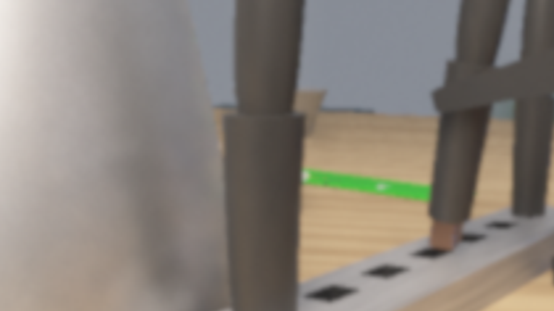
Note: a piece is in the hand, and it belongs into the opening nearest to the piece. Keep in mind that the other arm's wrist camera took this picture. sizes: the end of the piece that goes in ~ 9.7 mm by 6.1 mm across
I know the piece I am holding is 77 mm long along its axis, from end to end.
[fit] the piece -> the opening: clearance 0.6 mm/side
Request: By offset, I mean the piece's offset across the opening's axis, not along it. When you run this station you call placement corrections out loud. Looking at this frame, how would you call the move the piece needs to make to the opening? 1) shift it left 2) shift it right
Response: 1
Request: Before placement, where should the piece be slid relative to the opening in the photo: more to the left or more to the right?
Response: It should be slid more to the left.
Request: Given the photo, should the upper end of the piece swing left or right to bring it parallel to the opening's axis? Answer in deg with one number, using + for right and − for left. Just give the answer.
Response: -6
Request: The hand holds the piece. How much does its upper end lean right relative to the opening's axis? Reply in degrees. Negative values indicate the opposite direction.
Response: 6
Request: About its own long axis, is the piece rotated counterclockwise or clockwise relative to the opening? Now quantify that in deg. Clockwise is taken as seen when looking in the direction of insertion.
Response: Hard to tell from this view: somewhere between 6° counterclockwise and 36° counterclockwise. A closer look or another angle would help.
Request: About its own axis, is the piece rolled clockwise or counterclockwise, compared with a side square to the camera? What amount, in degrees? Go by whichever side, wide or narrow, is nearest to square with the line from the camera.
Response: Can't tell exactly from this view: somewhere between 24° clockwise and 6° counterclockwise. I'd look again from closer, or from another side.
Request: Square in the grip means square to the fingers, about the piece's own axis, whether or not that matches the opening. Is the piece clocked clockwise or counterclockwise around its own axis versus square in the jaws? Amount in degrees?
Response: Hard to tell from this view: somewhere between 21° clockwise and 9° counterclockwise. A closer look or another angle would help.
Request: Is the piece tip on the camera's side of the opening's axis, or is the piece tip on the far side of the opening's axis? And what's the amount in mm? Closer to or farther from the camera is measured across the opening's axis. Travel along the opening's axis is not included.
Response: Can't tell exactly from this view: somewhere between 9.0 mm to the camera's side and 2.0 mm to the far side. A closer look or another angle would help.
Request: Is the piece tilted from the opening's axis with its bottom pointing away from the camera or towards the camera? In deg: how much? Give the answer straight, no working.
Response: away, 3°
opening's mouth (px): [431, 253]
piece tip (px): [444, 243]
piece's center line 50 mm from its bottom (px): [480, 27]
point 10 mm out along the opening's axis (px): [432, 210]
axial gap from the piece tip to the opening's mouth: 2.7 mm
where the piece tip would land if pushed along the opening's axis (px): [444, 255]
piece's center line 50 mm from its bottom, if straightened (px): [456, 24]
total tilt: 7°
